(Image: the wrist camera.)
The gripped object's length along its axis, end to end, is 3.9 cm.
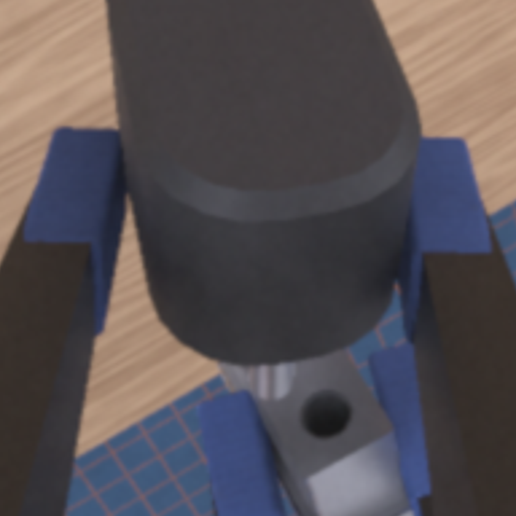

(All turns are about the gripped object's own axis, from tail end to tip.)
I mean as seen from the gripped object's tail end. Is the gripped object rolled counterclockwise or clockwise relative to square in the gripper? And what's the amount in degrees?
13.9 degrees counterclockwise

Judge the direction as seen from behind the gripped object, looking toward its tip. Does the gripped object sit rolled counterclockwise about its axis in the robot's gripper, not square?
Yes

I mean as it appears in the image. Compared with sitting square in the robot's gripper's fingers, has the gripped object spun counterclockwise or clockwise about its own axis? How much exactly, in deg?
13.9 degrees counterclockwise

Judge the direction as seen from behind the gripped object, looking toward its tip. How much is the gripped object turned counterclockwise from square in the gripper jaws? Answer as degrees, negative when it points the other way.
13.9
